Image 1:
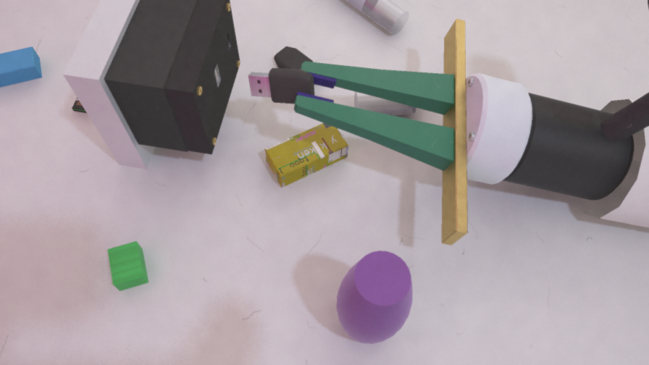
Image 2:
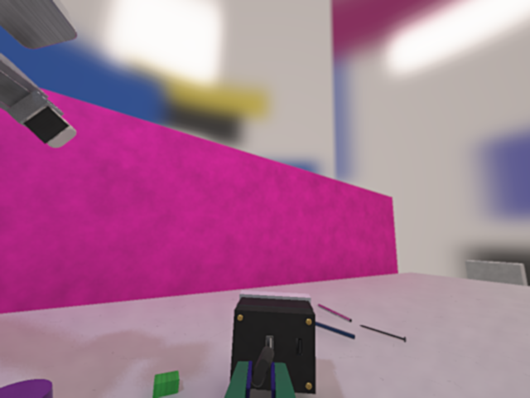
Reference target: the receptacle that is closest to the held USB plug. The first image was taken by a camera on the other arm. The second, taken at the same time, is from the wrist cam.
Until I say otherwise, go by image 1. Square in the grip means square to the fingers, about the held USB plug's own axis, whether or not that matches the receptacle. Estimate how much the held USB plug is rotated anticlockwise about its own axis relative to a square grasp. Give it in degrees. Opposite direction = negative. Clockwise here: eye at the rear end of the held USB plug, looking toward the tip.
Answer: -27
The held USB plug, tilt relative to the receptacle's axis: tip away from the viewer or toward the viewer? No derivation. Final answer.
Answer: away
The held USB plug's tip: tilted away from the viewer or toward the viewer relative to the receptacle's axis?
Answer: away
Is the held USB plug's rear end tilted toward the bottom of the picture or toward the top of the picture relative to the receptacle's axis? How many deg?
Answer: up, 5°
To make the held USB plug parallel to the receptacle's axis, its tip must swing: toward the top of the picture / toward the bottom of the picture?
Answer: up
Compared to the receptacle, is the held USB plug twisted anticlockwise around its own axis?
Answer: no
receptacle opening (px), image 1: (217, 75)
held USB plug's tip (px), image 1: (251, 84)
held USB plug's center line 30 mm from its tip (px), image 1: (305, 87)
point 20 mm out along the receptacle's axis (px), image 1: (254, 81)
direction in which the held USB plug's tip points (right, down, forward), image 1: [-0.96, -0.10, 0.26]
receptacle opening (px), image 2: (269, 344)
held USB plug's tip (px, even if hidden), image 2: (265, 356)
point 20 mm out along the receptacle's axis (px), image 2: (268, 357)
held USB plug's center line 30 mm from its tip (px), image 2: (261, 370)
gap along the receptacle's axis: 19 mm
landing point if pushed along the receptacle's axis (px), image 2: (266, 344)
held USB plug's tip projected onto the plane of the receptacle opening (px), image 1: (216, 79)
